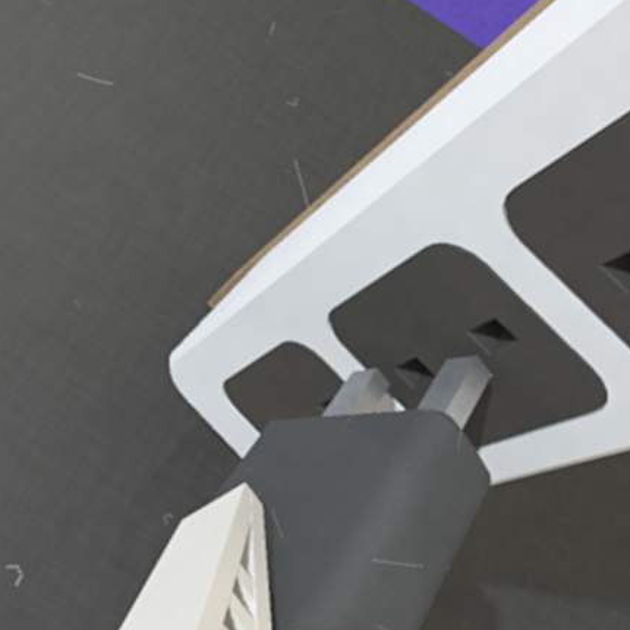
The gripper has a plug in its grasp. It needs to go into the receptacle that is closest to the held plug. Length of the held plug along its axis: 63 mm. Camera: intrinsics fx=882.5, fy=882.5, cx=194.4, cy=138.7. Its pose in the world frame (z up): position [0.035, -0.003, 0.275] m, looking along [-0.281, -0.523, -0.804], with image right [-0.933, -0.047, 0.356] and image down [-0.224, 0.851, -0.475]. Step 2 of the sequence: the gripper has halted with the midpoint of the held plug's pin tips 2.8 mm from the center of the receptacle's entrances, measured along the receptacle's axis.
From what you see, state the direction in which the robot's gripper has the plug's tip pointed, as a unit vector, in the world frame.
[-0.60, -0.80, -0.05]

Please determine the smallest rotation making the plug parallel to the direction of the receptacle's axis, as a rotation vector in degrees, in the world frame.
[-2, 2, -2]

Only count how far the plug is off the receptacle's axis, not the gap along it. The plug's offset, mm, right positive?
-3.0 mm

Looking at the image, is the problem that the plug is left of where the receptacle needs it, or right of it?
It's left of it.

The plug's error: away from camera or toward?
Away from the camera.

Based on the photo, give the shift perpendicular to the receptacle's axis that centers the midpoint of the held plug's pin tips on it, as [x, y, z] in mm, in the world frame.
[-1.0, 0.8, 5.8]

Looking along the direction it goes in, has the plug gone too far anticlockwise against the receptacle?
No

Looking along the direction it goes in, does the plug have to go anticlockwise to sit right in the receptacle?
Yes

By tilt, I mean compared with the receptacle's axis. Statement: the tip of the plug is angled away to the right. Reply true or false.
false

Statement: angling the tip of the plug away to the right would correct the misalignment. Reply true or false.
true

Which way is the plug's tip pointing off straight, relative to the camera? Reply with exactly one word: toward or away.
away

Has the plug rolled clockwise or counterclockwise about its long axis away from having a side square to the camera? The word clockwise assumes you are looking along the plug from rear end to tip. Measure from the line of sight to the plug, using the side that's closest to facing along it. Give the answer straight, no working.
Clockwise
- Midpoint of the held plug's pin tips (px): [418, 371]
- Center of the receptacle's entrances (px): [451, 356]
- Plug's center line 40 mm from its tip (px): [299, 561]
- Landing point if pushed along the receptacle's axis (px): [426, 360]
